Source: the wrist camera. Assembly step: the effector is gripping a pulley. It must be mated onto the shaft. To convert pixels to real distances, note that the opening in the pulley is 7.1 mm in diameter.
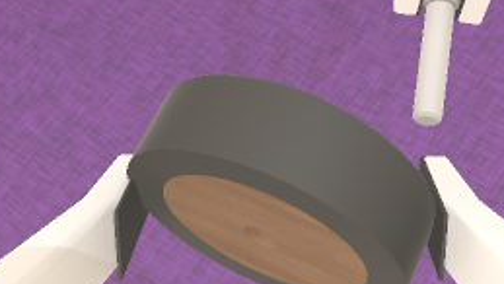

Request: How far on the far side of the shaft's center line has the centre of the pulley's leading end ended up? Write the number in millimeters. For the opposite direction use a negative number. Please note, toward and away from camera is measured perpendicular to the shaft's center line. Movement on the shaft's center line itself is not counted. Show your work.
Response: Leading end at (298, 165), shaft at (426, 121)
Gap along the axis ≈ 15.9 mm
Pushed straight on, it lands at (312, 84)
Its miss has a component of 21.2 px nearer to the camera
Scale that way ≈ 2.34 px/mm
Offset = 21.2 / 2.34 = 9.1 mm
So: -9.1
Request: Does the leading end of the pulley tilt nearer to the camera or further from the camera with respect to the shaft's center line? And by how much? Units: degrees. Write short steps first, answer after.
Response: Leading end at (298, 165)
10 mm back along its center line: (275, 213)
If it were straight, that would be at (289, 218)
The difference has a component of 1.8 px nearer to the camera
At about 1.8 px/mm, that's 1.8 / 1.8 = 1.0 mm
Its rear end leans asin(1.0 / 10) = 6° that way, so its leading end points further from the camera
So: Further, 6 deg
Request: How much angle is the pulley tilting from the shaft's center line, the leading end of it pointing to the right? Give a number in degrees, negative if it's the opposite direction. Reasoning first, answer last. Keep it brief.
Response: Leading end at (298, 165)
10 mm back along its center line: (275, 213)
If it were straight, that would be at (289, 218)
The difference has a component of 14.2 px to the left
At about 5.82 px/mm, that's 14.2 / 5.82 = 2.4 mm
Its rear end leans asin(2.4 / 10) = 14° that way, so its leading end points to the right
So: 14
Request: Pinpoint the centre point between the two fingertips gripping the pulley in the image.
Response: (282, 185)
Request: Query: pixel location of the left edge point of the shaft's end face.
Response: (415, 119)
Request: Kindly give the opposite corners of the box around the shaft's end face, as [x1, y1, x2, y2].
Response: [415, 116, 438, 125]
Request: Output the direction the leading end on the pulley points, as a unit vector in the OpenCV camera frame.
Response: [0.40, -0.83, 0.38]
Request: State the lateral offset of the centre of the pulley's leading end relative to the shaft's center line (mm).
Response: 23.6 mm
